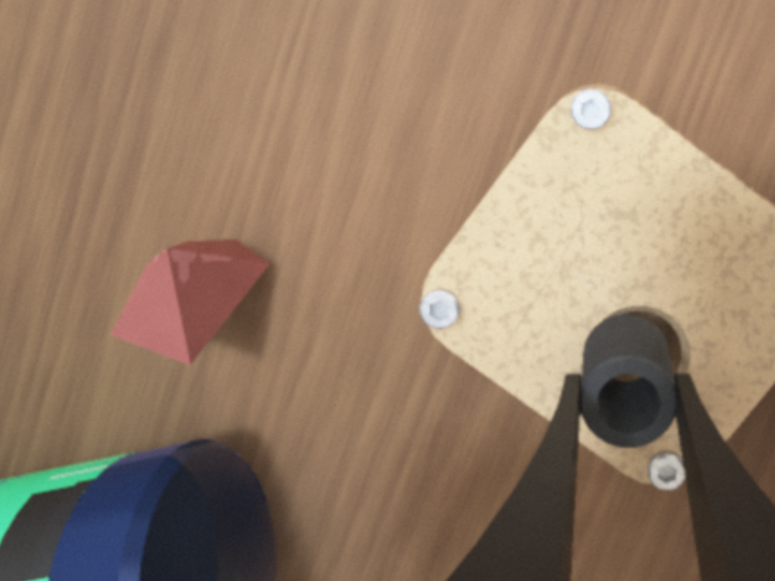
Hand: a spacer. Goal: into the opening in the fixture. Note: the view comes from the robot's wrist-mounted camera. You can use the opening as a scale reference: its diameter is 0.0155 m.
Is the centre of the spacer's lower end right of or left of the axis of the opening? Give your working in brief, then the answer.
Leading end at (625, 355), opening at (638, 355)
Gap along the axis ≈ 2.2 mm
Pushed straight in, it lands at (625, 350)
Its miss has a component of 12.8 px left
Scale that way ≈ 5.66 px/mm
Offset = 12.8 / 5.66 = 2.3 mm
So: left

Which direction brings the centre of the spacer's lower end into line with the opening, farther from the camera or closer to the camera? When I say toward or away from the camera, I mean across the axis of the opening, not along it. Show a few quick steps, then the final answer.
Leading end at (625, 355), opening at (638, 355)
Gap along the axis ≈ 2.2 mm
Pushed straight in, it lands at (625, 350)
Its miss has a component of 6.5 px closer to the camera
Scale that way ≈ 5.42 px/mm
Offset = 6.5 / 5.42 = 1.2 mm
So: farther

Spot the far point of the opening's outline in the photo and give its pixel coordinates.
(642, 397)

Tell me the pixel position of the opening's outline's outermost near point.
(634, 313)

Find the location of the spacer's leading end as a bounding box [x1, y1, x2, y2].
[582, 314, 668, 395]

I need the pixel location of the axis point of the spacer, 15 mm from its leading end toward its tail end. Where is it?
(628, 394)

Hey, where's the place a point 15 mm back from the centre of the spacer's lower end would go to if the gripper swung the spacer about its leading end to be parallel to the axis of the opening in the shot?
(628, 392)

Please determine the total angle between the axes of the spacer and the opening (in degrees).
1 degree
